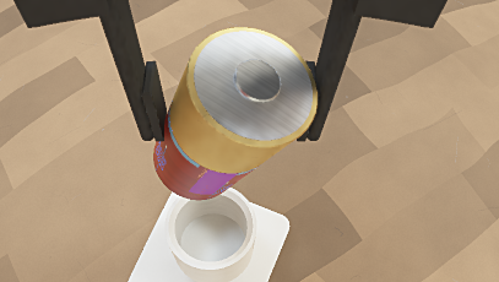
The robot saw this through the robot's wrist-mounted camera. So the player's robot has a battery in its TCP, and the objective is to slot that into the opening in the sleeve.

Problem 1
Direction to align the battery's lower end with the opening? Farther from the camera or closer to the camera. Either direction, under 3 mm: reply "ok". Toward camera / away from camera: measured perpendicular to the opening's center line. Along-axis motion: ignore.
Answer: closer
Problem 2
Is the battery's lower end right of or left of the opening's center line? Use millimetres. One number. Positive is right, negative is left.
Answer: -1.4
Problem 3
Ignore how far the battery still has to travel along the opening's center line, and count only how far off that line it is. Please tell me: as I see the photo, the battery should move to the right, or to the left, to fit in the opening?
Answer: To the right
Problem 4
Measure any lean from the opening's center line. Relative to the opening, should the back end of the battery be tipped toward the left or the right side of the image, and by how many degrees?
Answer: Toward the left side, 15 degrees
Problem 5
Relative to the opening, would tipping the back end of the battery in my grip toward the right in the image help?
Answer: No
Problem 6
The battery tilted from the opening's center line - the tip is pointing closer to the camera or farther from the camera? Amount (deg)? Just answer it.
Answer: 15 degrees farther
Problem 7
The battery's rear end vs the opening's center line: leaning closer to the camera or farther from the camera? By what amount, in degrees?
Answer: 15 degrees closer
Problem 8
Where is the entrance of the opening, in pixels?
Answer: [210, 224]
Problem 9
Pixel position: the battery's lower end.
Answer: [196, 158]
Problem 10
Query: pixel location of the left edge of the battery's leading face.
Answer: [153, 161]
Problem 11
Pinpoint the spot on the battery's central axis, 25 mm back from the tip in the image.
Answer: [219, 128]
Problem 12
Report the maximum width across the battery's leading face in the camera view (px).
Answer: 87
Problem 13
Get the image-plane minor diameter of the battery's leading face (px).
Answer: 81
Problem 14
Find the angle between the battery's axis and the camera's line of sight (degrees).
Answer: 21
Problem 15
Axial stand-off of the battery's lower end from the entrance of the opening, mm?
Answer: 37.8 mm
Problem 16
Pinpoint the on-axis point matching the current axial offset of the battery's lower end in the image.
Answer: [204, 178]
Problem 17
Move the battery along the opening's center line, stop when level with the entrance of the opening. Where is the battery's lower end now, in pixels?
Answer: [204, 207]
